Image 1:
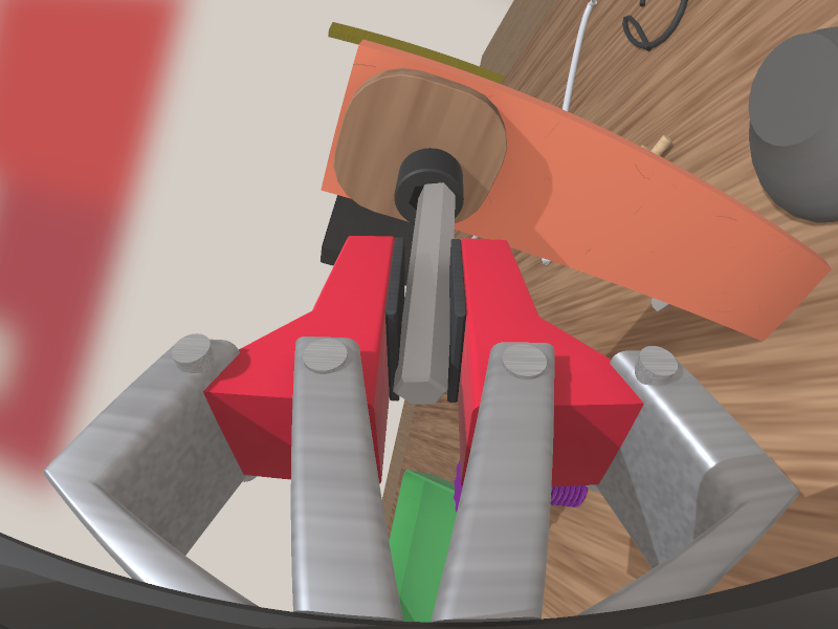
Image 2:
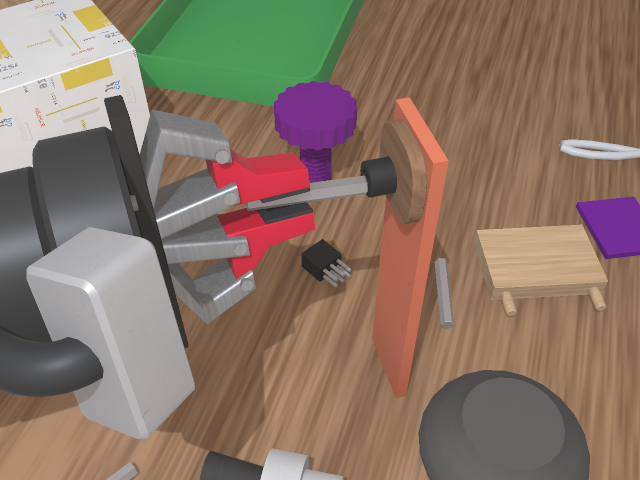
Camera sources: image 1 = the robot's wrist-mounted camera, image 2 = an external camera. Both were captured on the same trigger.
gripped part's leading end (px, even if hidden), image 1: [436, 195]
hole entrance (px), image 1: [428, 200]
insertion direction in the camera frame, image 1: [0.05, -0.71, 0.70]
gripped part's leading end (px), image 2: [366, 184]
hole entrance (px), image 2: [365, 179]
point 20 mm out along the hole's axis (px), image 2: [312, 189]
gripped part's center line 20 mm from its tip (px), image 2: [312, 192]
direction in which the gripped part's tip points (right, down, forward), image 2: [0.98, -0.15, 0.13]
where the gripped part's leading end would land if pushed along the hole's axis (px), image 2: [366, 184]
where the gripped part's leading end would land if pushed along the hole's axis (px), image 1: [436, 194]
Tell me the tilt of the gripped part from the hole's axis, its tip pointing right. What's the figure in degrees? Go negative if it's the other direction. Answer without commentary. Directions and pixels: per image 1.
1
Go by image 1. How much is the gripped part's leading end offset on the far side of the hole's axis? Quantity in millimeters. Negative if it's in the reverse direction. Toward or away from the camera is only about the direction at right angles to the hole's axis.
-1.4
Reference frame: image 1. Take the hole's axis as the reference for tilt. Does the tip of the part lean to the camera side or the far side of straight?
It leans to the camera side, by 4°.
